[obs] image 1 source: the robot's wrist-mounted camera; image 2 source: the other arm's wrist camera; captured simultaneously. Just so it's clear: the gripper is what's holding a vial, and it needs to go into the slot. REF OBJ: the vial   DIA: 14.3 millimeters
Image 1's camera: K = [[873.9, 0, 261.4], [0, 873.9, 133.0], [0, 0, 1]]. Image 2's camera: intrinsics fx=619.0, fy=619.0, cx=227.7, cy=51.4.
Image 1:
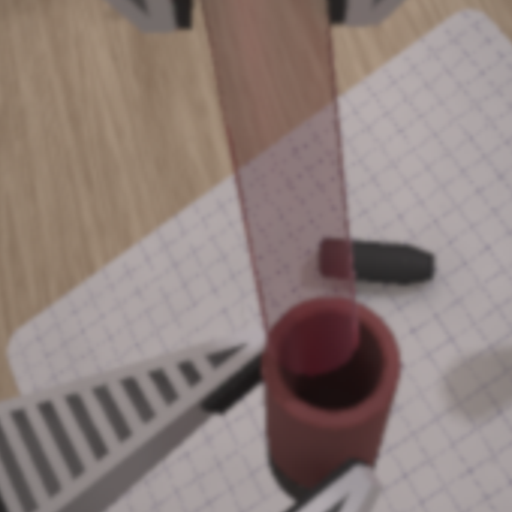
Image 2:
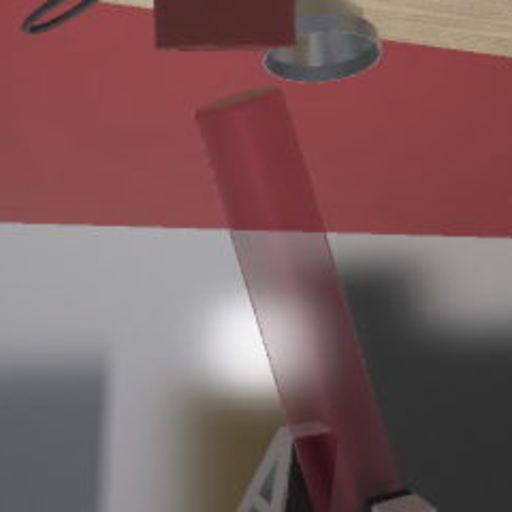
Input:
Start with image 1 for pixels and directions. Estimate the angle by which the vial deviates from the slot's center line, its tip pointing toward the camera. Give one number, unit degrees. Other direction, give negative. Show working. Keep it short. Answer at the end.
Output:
Tip at (312, 339)
50 mm back along its center line: (275, 73)
If it were straight, that would be at (325, 147)
The difference has a component of 79.9 px away from the camera
At about 6.81 px/mm, that's 79.9 / 6.81 = 11.7 mm
Its back end leans asin(11.7 / 50) = 14° that way, so its tip points toward the camera
=> 14
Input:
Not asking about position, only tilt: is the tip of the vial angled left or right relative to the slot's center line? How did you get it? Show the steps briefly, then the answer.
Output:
Tip at (312, 339)
50 mm back along its center line: (275, 73)
If it were straight, that would be at (325, 147)
The difference has a component of 59.6 px left
At about 8.74 px/mm, that's 59.6 / 8.74 = 6.8 mm
Its back end leans asin(6.8 / 50) = 8° that way, so its tip points right
=> right
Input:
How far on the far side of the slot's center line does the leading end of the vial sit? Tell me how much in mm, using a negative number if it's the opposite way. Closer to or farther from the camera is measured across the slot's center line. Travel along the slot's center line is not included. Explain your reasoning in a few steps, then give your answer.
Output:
Image 1: tip at (312, 339), slot at (331, 358)
Image 2: tip at (237, 97), slot at (225, 49)
Let g be the gap along the axis, d the offset away from image 1's camera, and s the offset to the right in image 1
s ≈ -3.2 mm
In image 1 it looks 2.4 mm out along the axis: 0.39 g + 0.92 d + 0.03 s = 2.4
In image 2 it looks 7.6 mm out along the axis: 1.0 g + 0.01 d + 0.02 s = 7.6
Solving: g = 7.7 mm, d = -0.5 mm
=> -0.5
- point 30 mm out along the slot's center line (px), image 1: (341, 268)
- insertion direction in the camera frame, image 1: [0.02, 0.61, 0.79]
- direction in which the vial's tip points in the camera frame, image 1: [0.13, 0.78, 0.61]
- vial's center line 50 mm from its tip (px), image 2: (328, 401)
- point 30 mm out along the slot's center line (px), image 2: (229, 238)
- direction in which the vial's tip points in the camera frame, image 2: [-0.29, -0.96, -0.03]
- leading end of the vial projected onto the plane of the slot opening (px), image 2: (236, 48)
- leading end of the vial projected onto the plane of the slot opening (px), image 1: (311, 359)
